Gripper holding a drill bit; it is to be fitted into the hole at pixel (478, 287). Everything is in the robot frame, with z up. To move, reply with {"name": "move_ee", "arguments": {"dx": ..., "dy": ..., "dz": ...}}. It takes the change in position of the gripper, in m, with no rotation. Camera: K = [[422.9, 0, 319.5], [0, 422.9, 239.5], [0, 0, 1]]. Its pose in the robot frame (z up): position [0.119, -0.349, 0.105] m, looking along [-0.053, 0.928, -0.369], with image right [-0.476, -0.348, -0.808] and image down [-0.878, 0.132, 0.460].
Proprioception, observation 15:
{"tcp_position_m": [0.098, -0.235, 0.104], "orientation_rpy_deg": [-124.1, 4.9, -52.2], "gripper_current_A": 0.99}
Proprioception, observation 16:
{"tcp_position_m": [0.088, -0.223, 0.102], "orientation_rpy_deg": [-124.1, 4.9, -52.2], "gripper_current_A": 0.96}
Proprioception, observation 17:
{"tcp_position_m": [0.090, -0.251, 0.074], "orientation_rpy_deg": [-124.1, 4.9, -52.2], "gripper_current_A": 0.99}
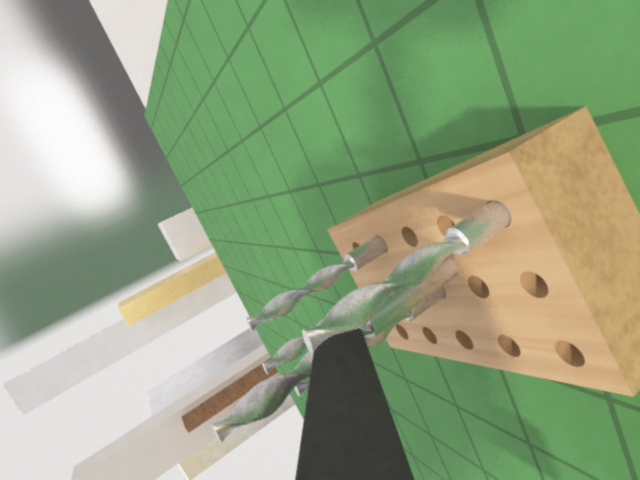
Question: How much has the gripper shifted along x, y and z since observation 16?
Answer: [0.002, -0.028, -0.028]
